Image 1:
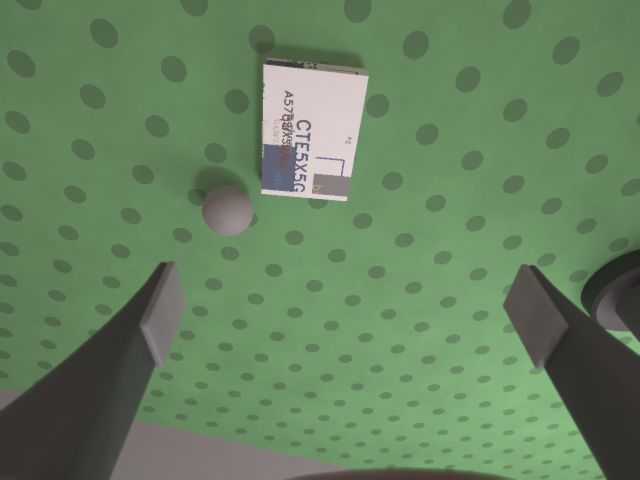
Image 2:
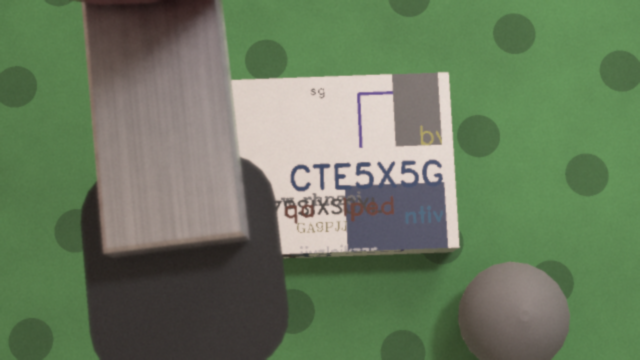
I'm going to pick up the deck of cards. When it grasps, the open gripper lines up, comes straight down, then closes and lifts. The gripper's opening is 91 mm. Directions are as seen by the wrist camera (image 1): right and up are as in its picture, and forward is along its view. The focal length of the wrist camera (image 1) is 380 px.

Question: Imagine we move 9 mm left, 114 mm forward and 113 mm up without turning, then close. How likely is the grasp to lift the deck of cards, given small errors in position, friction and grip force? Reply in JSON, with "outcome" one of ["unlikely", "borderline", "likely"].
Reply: {"outcome": "borderline"}
